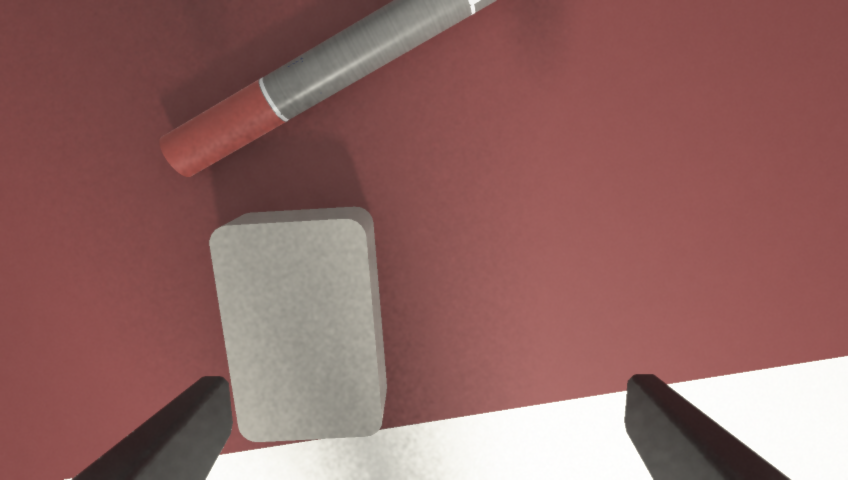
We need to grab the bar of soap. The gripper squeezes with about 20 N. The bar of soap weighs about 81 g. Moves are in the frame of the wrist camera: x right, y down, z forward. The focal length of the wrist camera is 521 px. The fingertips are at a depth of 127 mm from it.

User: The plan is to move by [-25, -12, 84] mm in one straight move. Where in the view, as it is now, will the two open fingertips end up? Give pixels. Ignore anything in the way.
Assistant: [246, 308] and [483, 307]

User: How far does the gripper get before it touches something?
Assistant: About 58 mm

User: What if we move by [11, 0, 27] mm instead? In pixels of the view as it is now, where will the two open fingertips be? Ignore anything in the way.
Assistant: [302, 374] and [629, 373]

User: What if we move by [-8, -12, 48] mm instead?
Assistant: [261, 323] and [547, 321]
